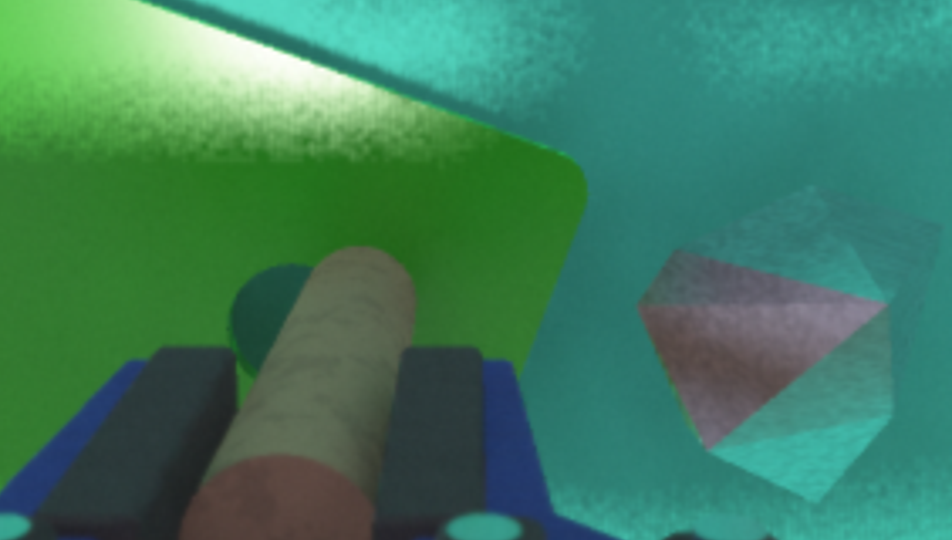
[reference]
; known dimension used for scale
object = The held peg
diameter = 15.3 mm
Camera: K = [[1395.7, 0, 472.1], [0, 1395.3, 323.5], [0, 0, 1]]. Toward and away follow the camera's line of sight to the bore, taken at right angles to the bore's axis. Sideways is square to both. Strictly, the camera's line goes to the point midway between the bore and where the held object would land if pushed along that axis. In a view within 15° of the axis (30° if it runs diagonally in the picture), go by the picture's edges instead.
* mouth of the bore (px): (294, 329)
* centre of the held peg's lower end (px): (360, 301)
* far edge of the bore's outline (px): (271, 389)
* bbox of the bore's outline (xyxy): [227, 264, 362, 394]
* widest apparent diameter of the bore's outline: 136 px
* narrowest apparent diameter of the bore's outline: 128 px
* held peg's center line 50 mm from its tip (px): (327, 407)
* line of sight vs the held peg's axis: 12.8 degrees
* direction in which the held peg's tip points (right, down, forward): [-0.01, -0.23, 0.97]
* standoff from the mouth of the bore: 4 mm
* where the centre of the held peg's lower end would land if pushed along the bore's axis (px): (362, 294)
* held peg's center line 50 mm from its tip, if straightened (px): (321, 423)

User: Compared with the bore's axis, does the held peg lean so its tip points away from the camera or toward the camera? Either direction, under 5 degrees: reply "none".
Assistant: none

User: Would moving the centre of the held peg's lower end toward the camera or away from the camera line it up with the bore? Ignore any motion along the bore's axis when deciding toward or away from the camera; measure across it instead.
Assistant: away
